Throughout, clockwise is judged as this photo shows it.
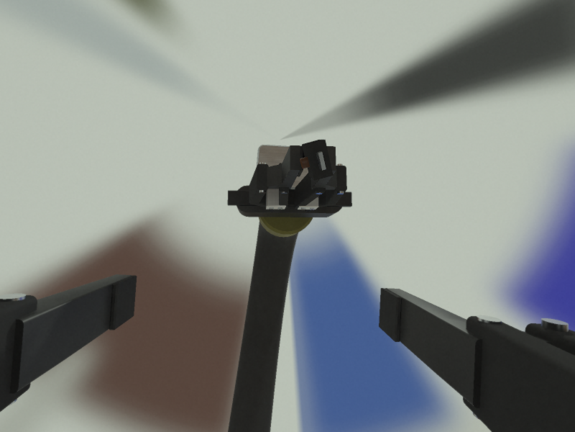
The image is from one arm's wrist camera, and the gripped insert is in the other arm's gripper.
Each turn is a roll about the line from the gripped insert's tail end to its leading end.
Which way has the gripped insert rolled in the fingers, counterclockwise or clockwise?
counterclockwise
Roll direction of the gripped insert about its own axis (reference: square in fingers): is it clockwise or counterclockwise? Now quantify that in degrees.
counterclockwise, 16°
